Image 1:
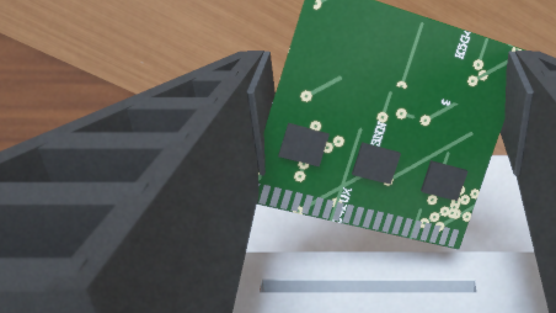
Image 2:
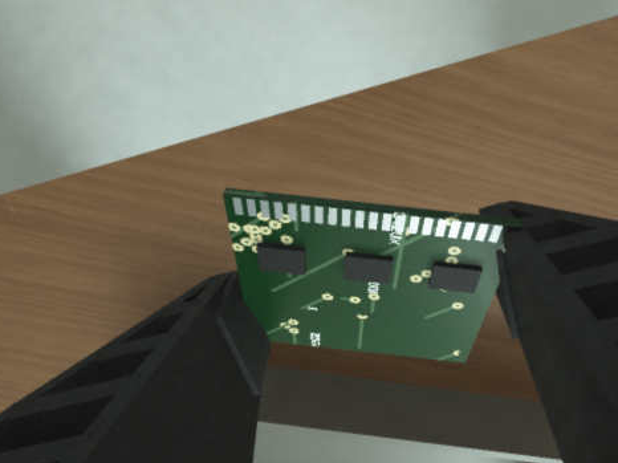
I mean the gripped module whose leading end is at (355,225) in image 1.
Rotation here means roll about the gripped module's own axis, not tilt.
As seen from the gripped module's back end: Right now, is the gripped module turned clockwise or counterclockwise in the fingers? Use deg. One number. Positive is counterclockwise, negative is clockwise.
12
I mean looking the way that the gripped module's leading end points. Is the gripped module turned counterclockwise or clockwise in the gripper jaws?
counterclockwise
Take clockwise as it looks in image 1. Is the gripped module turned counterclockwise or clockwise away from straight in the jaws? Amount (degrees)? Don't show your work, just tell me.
12° counterclockwise
